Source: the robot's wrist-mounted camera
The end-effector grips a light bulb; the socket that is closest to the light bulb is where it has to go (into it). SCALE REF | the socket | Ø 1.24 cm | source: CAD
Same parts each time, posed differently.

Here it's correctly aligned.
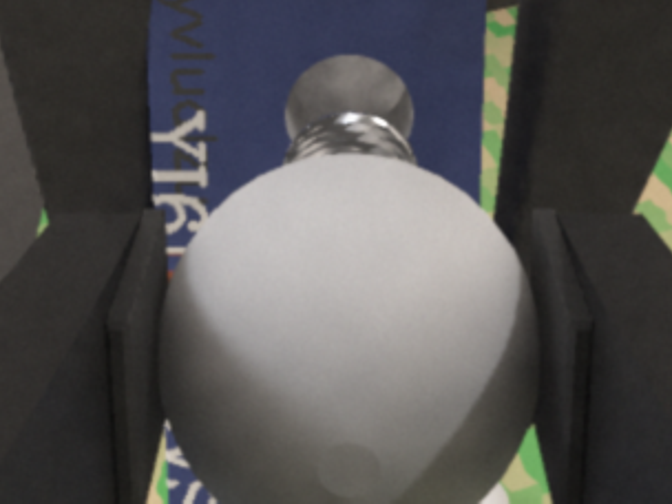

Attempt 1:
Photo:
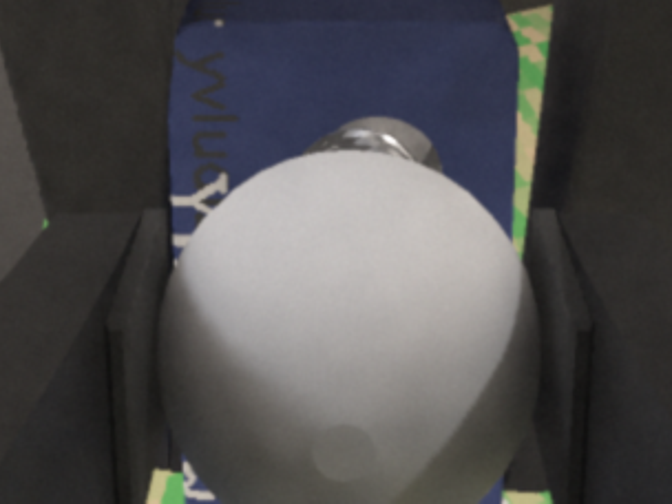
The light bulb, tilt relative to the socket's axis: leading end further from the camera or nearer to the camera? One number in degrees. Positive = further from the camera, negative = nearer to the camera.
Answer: 4
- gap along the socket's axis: 0.79 cm

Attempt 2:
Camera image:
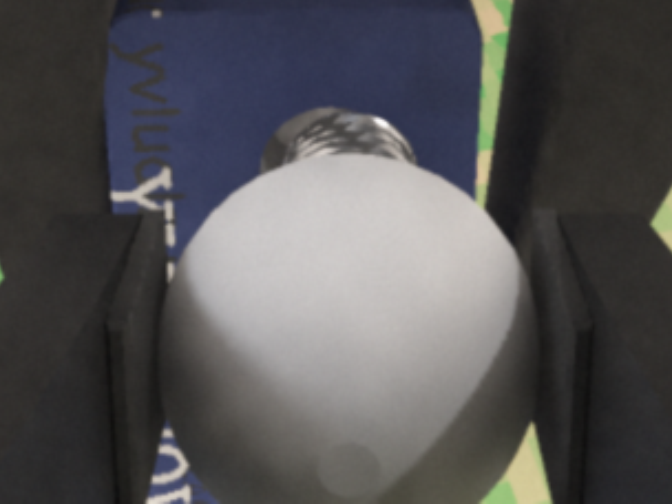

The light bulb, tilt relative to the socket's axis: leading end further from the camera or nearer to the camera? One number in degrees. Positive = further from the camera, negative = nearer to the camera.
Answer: 7
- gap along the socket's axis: 0.14 cm

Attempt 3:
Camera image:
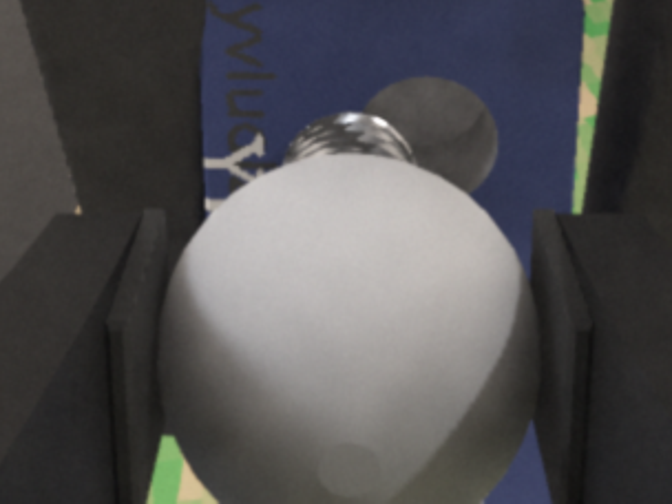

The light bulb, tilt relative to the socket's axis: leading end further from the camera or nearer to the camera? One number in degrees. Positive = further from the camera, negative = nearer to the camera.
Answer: 3
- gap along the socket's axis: 0.05 cm

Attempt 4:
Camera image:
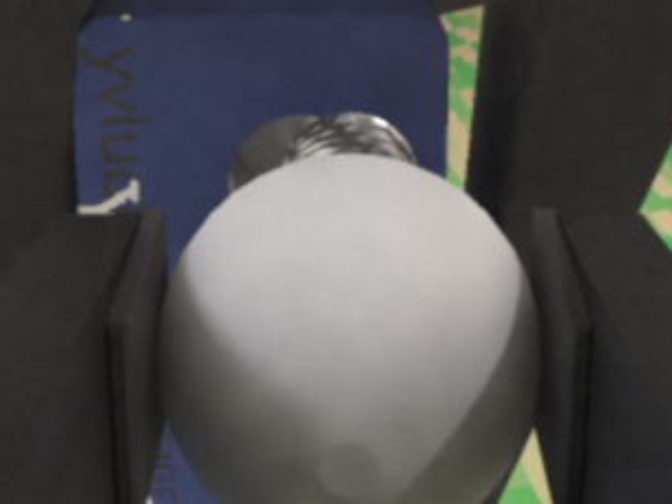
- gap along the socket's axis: 0.10 cm
